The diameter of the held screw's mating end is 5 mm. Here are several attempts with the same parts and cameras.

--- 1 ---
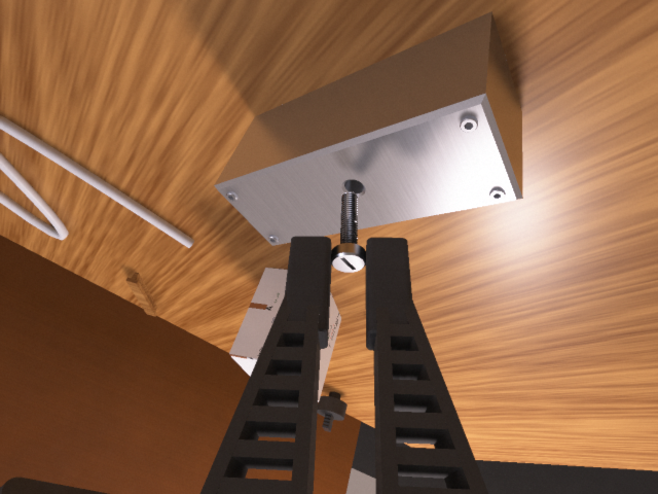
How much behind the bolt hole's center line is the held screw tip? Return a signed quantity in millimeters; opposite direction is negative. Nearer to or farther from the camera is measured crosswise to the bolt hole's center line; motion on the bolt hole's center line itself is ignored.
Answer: -2.8
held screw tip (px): (349, 196)
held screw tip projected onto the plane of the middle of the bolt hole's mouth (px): (354, 182)
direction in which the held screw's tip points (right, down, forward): [0.05, -0.81, 0.58]
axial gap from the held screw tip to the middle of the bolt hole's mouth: 6.3 mm

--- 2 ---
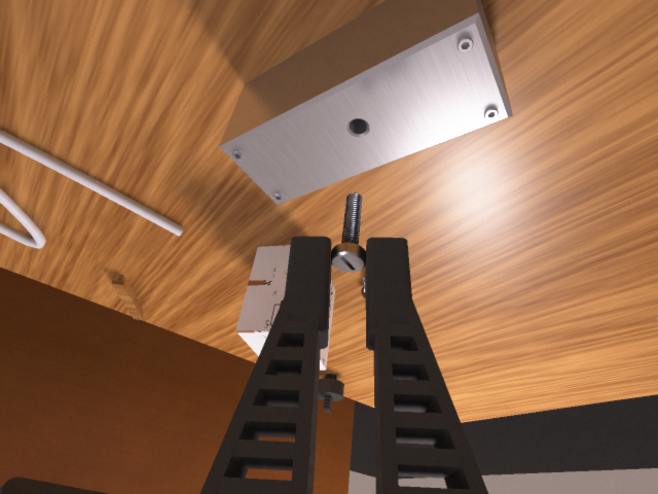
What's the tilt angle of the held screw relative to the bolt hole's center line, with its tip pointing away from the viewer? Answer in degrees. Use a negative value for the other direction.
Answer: 0
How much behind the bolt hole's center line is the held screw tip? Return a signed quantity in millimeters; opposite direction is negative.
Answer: 3.1
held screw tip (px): (354, 197)
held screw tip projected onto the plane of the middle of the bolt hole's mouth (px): (360, 135)
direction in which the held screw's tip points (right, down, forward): [0.12, -0.80, 0.59]
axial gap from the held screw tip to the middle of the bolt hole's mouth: 29.4 mm

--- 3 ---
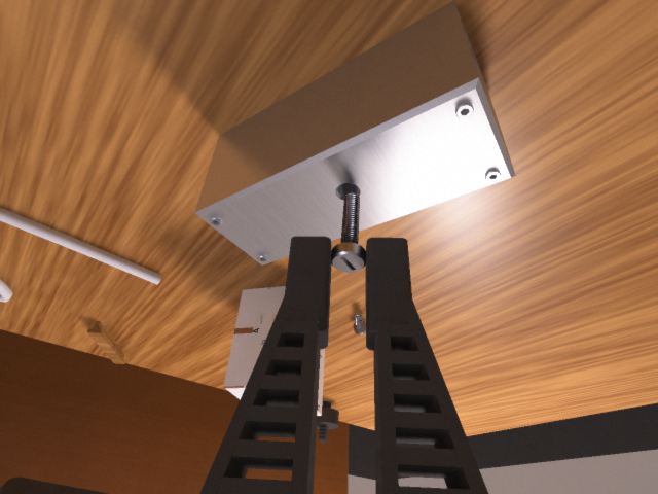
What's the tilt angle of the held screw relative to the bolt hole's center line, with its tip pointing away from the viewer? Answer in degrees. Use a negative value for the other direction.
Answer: 1
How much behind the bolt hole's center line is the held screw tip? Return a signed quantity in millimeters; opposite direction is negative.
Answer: -0.3
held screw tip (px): (352, 198)
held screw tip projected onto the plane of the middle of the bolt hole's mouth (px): (352, 191)
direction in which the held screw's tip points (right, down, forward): [0.09, -0.79, 0.61]
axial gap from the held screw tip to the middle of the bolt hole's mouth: 3.0 mm

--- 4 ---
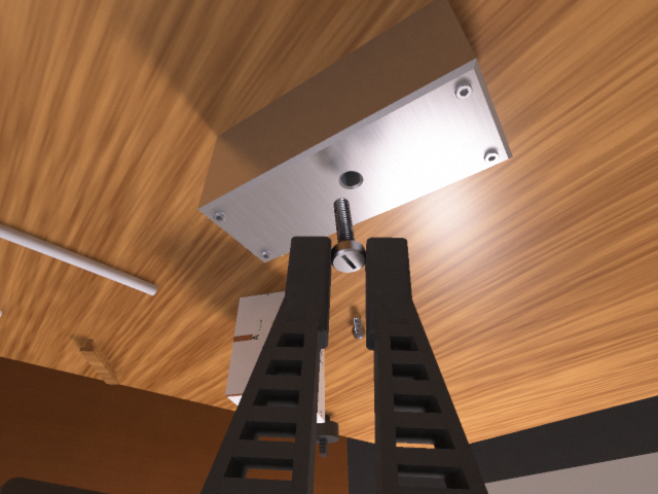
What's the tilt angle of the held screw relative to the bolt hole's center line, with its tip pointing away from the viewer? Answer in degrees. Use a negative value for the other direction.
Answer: 4
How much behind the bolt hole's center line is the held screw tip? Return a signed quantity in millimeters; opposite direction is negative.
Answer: 2.5
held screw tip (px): (341, 203)
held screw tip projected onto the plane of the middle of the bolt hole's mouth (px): (340, 186)
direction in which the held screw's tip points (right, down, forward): [-0.06, -0.71, 0.70]
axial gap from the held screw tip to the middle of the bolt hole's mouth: 7.6 mm

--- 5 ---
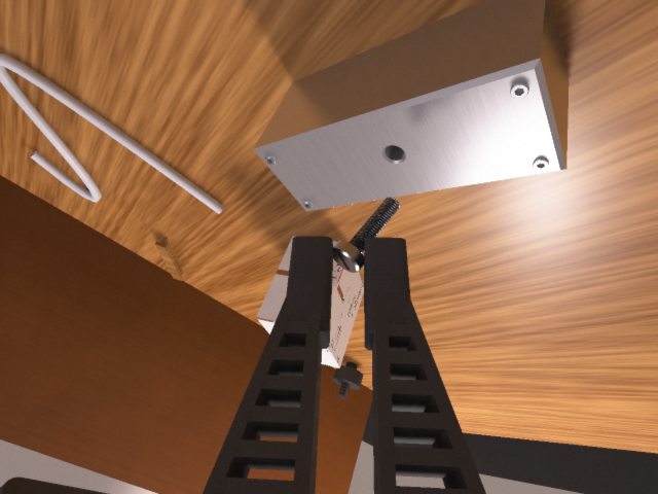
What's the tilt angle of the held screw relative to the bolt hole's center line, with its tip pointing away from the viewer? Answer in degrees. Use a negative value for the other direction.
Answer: -5
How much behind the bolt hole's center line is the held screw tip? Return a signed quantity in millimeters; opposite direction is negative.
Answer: -0.7
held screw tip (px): (393, 202)
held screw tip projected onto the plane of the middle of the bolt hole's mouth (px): (407, 156)
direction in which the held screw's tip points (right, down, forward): [0.61, -0.70, 0.37]
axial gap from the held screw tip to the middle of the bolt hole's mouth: 19.4 mm

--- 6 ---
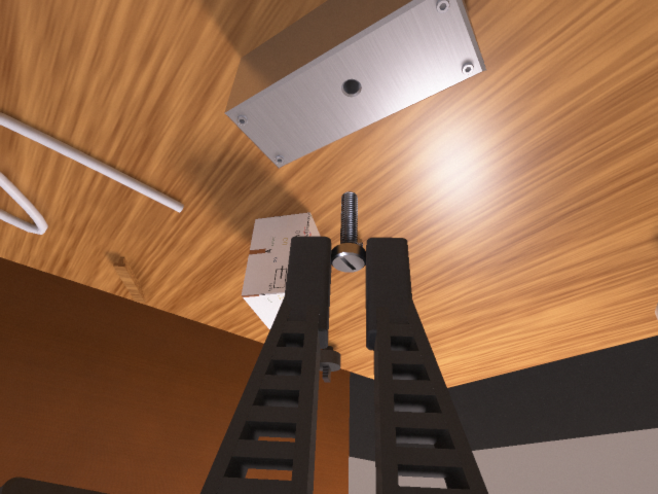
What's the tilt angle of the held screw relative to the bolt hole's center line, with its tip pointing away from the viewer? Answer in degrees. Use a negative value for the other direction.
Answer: 0
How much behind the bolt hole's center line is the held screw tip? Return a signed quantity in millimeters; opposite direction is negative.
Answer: 0.0
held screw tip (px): (349, 196)
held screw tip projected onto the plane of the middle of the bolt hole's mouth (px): (351, 88)
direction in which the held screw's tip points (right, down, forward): [0.05, -0.81, 0.58]
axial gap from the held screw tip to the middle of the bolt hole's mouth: 55.3 mm
